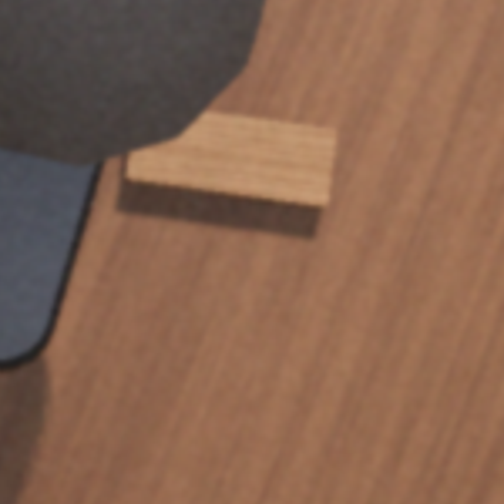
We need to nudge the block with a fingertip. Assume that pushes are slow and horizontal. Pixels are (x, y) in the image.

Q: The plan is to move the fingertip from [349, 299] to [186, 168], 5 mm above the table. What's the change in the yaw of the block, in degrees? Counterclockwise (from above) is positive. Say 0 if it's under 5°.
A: -9

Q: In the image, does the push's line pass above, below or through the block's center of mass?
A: Below it

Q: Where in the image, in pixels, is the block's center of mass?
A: [229, 156]

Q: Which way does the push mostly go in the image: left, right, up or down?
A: left
